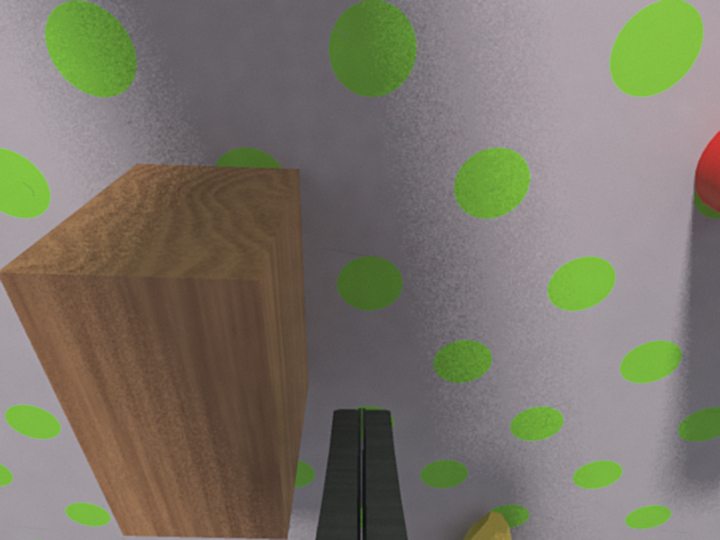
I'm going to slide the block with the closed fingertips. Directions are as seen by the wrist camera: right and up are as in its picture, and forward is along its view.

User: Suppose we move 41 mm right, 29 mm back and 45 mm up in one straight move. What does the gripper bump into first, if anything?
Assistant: Nothing
